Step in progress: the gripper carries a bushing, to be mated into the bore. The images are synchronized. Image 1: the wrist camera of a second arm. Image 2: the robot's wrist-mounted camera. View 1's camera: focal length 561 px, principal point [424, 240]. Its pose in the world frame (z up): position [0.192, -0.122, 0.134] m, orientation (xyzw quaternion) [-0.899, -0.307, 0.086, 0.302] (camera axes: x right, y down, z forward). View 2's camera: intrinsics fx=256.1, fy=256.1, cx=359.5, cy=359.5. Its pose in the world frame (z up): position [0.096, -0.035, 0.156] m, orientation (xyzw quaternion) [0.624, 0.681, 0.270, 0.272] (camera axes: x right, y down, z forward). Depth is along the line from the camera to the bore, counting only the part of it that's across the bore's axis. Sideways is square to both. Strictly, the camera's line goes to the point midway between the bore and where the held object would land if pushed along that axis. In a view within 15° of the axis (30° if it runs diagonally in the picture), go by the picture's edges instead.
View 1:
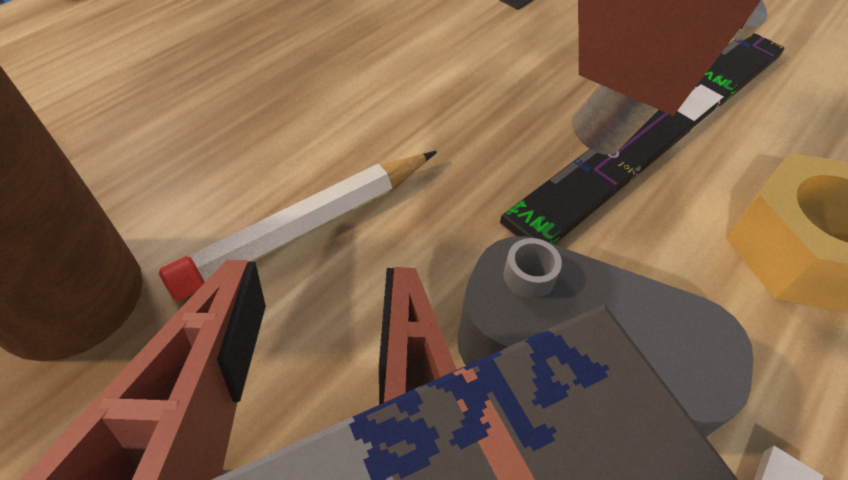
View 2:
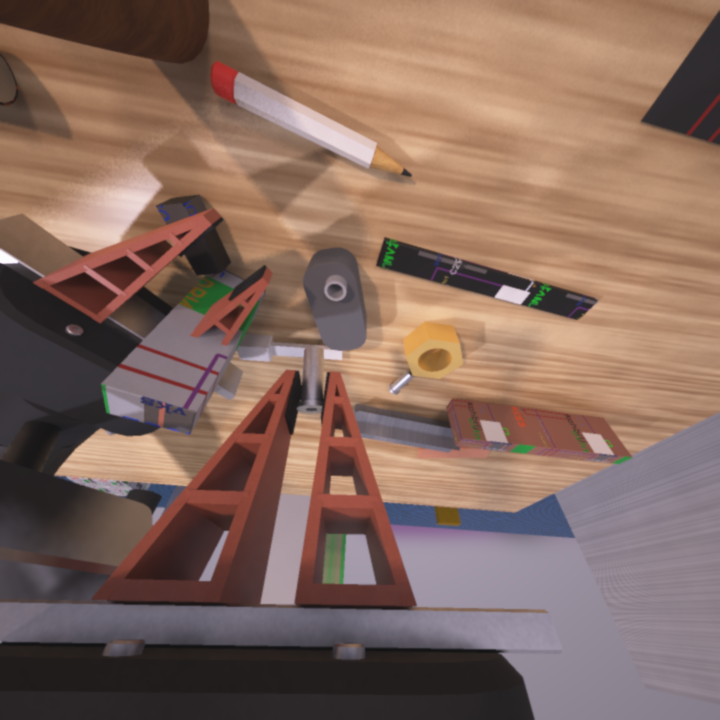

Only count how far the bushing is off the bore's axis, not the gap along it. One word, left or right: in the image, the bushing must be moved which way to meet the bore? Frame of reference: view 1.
left
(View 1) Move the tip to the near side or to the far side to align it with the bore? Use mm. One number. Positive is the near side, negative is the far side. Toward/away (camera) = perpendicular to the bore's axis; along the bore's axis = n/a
-5.8
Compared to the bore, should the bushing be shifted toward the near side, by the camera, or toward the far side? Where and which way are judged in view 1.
Toward the far side, 5.8 mm.
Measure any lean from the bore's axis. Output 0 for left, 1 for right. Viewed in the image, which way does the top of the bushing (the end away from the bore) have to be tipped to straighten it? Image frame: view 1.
0
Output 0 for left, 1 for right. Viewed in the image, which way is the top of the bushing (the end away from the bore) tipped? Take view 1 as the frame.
1
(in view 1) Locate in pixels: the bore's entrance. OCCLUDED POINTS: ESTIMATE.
[534, 259]
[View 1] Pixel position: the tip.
[596, 131]
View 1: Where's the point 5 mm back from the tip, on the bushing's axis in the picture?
[615, 110]
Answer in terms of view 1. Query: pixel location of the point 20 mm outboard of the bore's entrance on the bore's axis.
[553, 202]
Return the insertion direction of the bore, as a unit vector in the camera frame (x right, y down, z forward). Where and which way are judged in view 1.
[-0.03, 0.59, 0.80]
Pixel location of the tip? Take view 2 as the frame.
[314, 351]
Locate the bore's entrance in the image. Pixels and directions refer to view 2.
[335, 291]
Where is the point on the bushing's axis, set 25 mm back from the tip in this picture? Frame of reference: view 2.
[311, 405]
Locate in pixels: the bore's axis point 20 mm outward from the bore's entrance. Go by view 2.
[331, 311]
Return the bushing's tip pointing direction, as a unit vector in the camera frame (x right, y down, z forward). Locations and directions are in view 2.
[-0.04, -0.89, 0.46]
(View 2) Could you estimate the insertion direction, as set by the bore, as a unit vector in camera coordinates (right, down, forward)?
[0.03, -0.71, 0.71]
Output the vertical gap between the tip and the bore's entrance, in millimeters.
44.8 mm
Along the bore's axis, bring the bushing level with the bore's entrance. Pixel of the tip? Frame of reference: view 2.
[326, 297]
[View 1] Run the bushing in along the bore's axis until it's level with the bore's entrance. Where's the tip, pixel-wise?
[540, 283]
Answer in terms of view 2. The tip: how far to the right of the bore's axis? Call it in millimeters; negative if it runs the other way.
-4.0
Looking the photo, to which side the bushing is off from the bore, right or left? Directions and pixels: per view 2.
Left
